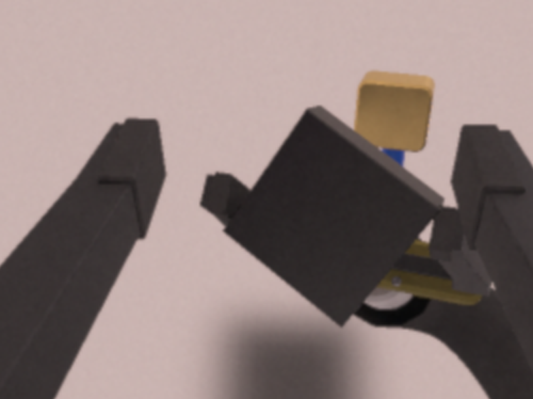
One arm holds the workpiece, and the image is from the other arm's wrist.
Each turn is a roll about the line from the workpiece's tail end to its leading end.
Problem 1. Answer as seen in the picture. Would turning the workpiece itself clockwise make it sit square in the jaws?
No
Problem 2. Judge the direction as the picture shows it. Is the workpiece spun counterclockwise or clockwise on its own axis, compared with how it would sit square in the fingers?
Clockwise
